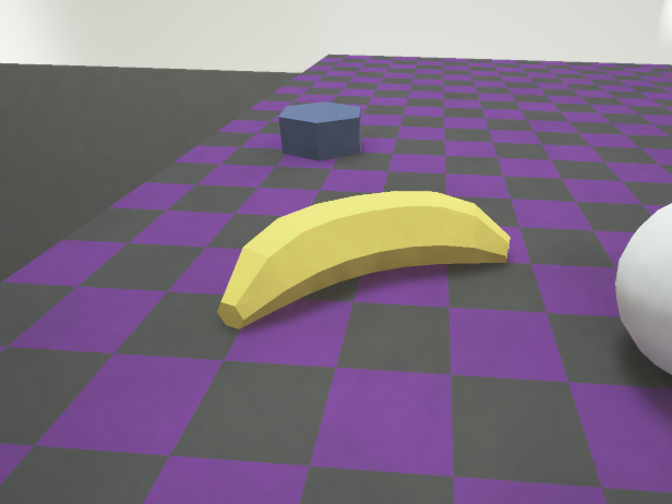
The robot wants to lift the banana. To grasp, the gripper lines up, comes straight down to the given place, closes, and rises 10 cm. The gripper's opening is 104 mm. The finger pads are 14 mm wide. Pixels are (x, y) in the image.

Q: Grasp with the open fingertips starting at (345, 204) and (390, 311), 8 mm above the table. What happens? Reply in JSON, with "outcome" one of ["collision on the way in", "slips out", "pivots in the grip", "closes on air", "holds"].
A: {"outcome": "holds"}
